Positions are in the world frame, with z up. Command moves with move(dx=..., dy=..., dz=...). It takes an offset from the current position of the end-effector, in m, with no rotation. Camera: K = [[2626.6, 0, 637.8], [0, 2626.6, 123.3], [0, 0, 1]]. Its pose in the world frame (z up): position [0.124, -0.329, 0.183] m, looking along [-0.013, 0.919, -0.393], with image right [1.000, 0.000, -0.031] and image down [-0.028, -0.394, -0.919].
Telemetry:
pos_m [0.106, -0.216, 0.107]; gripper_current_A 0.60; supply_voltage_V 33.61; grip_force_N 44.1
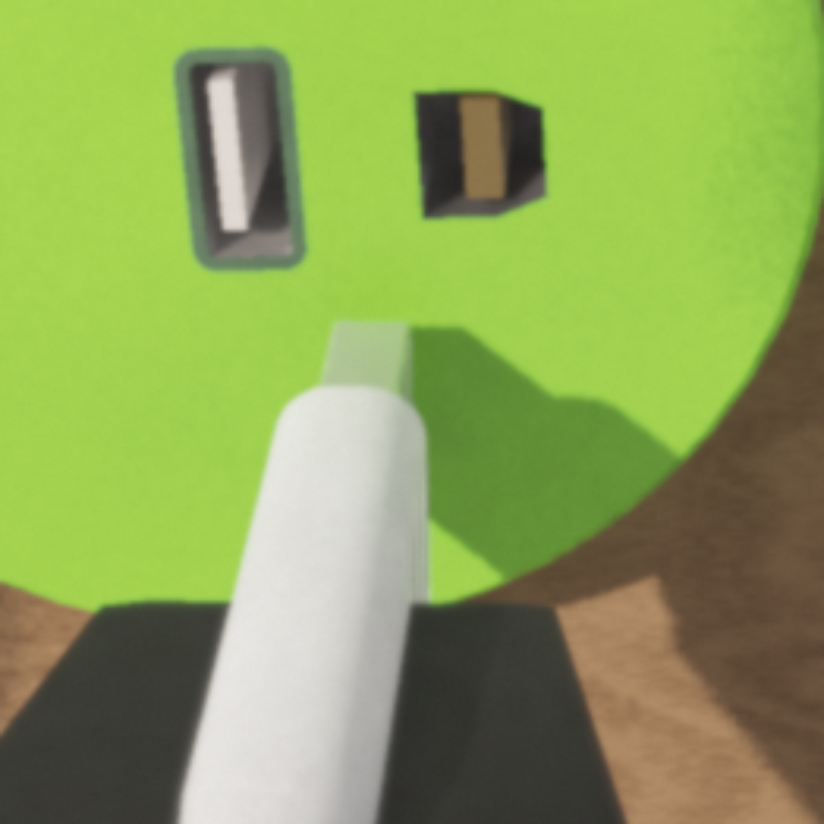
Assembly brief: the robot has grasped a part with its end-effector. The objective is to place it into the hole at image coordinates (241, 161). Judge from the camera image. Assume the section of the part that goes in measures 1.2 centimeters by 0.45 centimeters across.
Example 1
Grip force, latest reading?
44.1 N
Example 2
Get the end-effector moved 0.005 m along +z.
move(dx=0.000, dy=0.000, dz=0.005)
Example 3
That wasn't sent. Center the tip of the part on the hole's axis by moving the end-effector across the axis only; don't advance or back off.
move(dx=-0.007, dy=0.000, dz=0.015)
